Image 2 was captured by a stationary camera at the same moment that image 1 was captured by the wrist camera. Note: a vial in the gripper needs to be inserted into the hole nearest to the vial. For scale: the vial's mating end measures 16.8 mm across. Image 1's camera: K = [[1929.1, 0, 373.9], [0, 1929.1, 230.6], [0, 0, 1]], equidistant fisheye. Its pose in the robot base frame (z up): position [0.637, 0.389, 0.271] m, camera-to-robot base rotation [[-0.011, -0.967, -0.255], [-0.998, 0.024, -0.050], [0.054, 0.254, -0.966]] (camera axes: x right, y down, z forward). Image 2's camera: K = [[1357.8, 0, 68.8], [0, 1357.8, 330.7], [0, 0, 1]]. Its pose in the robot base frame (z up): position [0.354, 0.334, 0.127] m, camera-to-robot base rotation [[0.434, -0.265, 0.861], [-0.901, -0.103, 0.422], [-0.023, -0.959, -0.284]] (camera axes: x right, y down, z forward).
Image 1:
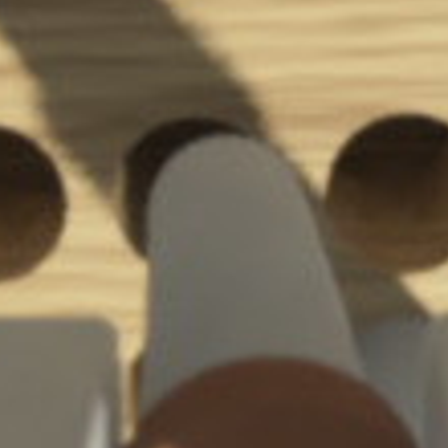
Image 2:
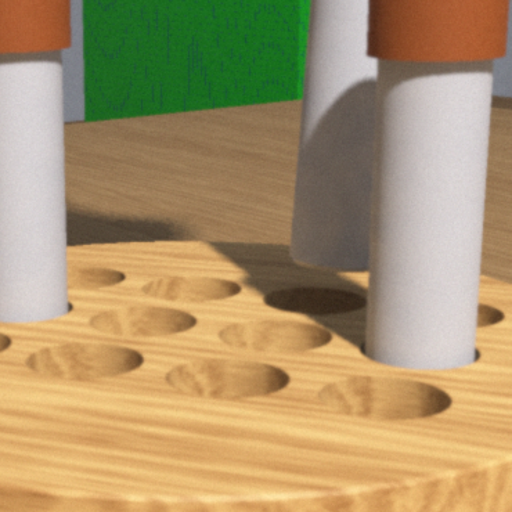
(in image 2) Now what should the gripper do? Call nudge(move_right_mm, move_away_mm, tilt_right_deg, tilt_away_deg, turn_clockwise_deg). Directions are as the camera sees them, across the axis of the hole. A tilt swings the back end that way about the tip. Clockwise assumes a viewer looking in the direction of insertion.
nudge(-3.6, 0.6, -3, -1, 0)
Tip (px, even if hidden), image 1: (226, 211)
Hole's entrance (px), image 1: (196, 199)
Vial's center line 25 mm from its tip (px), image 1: (234, 264)
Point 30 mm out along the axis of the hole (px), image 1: (185, 273)
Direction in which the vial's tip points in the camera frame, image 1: [-0.10, -0.22, 0.97]
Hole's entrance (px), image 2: (314, 300)
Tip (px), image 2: (336, 263)
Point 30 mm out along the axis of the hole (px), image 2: (319, 134)
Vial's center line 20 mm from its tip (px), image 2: (346, 151)
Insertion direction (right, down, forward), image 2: [0.02, 0.96, 0.28]
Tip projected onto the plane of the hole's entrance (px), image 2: (334, 301)
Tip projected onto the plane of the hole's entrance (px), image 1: (228, 195)
